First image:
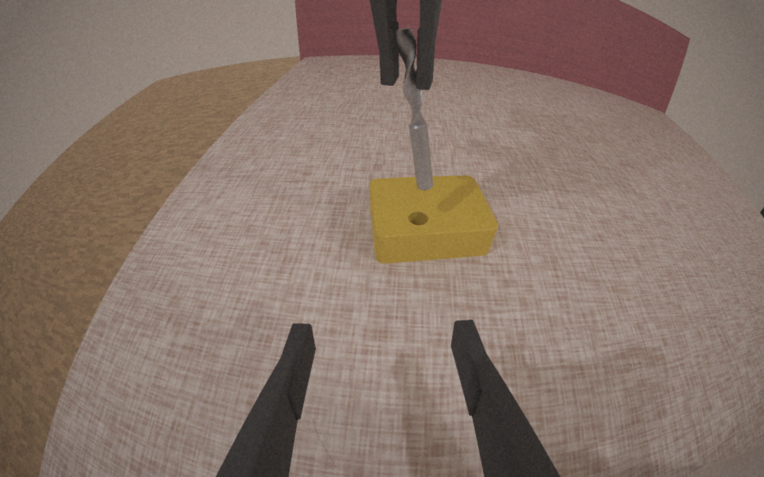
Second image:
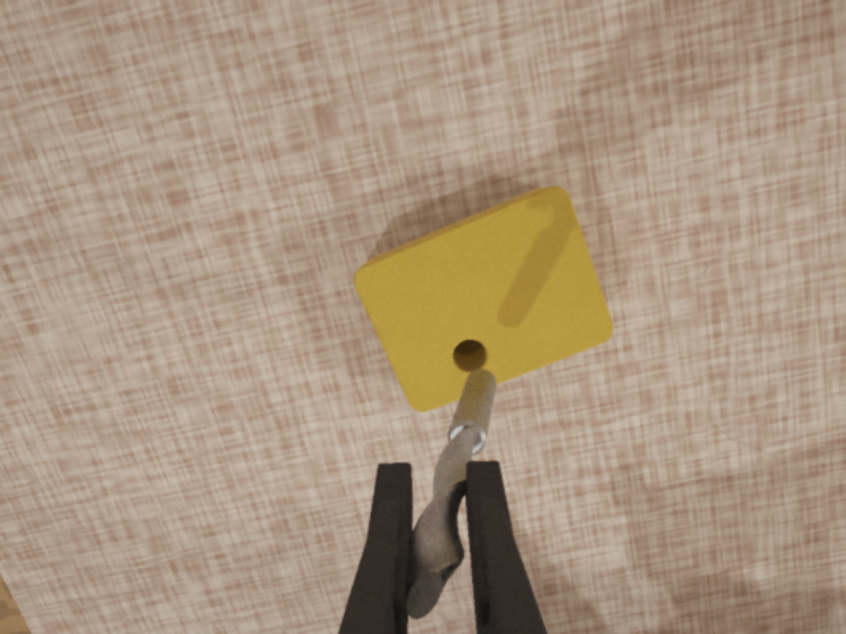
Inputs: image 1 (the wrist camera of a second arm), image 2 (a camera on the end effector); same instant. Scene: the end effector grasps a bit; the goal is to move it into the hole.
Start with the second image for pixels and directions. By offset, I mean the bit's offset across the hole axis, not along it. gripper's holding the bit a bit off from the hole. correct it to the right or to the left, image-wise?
to the left
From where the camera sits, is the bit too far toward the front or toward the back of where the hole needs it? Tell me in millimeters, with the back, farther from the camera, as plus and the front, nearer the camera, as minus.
+0.8 mm
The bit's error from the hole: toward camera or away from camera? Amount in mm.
Away from camera, 0.8 mm.
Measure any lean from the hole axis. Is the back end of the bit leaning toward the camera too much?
Yes
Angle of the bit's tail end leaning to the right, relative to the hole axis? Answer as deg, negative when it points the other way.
-10
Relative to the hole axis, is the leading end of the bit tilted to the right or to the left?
Right
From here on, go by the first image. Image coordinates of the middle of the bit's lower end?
[425, 186]
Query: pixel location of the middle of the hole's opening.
[418, 217]
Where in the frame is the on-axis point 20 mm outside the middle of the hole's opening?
[421, 191]
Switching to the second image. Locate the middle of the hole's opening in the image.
[469, 356]
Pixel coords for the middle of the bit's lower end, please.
[481, 381]
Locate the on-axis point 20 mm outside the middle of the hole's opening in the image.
[474, 376]
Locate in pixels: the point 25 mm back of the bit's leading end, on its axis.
[472, 416]
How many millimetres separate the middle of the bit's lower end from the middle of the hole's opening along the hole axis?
23.8 mm
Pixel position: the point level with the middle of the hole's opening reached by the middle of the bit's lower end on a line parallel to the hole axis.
[475, 357]
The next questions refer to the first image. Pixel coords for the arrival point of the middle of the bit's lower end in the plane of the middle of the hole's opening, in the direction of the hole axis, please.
[421, 218]
